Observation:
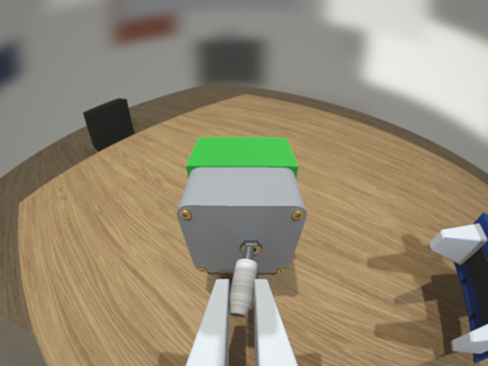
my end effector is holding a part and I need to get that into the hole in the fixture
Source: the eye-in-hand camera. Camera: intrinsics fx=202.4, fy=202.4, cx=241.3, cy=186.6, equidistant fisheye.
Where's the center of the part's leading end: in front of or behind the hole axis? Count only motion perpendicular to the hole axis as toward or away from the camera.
in front
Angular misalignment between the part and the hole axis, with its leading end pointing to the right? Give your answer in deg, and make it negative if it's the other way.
9
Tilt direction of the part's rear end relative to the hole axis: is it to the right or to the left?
left
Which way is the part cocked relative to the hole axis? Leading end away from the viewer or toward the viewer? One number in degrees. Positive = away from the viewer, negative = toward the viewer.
0
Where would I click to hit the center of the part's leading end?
x=249, y=248
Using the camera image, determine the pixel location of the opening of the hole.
x=251, y=249
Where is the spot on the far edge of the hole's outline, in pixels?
x=251, y=252
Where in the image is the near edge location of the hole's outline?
x=250, y=247
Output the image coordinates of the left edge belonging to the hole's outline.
x=245, y=250
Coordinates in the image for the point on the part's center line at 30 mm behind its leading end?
x=241, y=296
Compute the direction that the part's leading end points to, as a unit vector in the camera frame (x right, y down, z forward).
[0.16, -0.62, 0.77]
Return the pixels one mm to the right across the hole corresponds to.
1.7
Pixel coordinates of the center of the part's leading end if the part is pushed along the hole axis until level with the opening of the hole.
x=249, y=247
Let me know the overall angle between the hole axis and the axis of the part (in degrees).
9°
